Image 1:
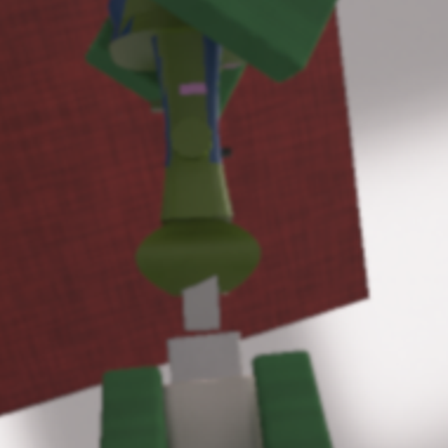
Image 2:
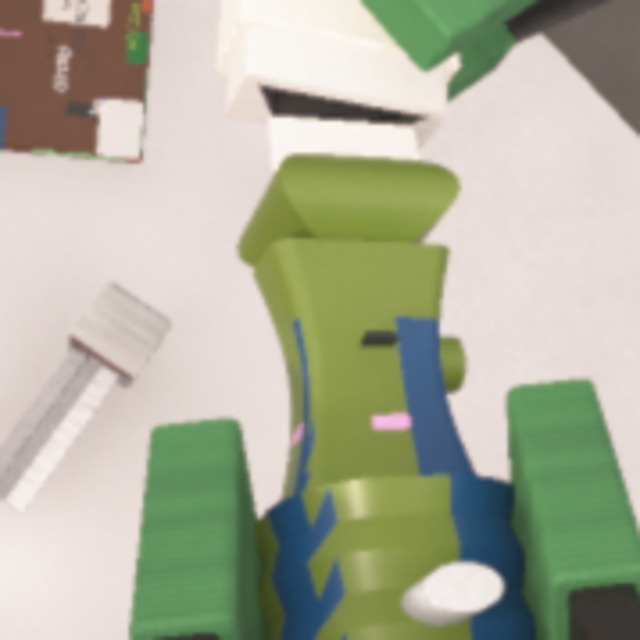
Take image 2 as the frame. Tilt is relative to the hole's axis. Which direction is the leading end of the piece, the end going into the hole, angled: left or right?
left
